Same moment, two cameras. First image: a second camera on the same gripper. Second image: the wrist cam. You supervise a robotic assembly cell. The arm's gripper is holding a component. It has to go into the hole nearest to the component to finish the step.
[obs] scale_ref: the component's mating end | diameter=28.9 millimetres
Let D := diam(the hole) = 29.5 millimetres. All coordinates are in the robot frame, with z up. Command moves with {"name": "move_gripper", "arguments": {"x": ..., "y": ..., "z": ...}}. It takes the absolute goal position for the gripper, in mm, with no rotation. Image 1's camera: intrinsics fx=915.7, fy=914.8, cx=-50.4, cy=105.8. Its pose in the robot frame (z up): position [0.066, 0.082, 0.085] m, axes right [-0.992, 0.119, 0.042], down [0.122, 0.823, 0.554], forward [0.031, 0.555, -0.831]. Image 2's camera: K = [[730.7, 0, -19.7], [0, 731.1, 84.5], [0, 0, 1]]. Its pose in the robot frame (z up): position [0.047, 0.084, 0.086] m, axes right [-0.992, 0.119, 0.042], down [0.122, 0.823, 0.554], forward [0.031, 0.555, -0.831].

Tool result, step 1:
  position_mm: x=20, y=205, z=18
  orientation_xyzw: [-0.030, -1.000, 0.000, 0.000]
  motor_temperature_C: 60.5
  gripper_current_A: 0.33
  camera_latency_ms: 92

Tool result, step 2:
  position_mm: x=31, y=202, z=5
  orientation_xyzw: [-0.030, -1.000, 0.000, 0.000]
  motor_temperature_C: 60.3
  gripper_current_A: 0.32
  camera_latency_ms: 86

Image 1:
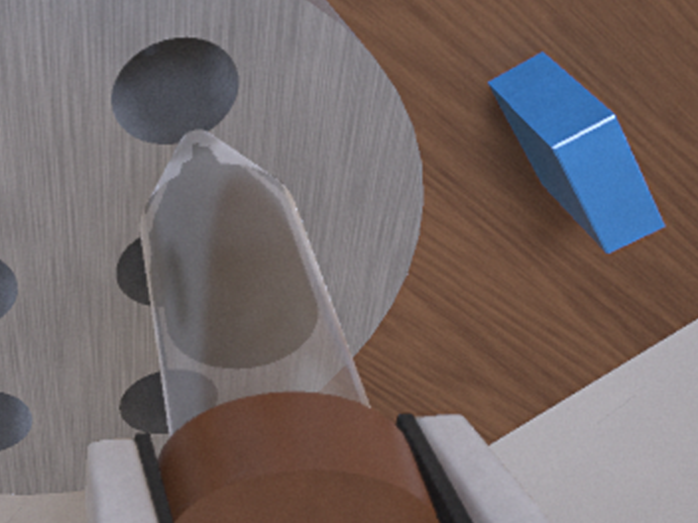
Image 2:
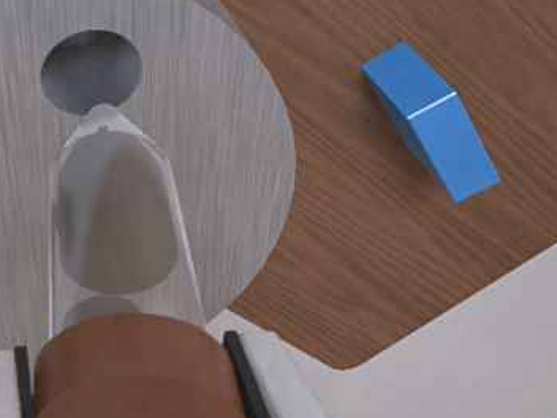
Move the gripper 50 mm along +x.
{"name": "move_gripper", "arguments": {"x": 81, "y": 202, "z": 5}}

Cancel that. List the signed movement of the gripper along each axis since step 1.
x=11, y=-3, z=-13

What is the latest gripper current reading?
0.32 A

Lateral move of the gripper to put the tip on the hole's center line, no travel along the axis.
{"name": "move_gripper", "arguments": {"x": 31, "y": 202, "z": 5}}
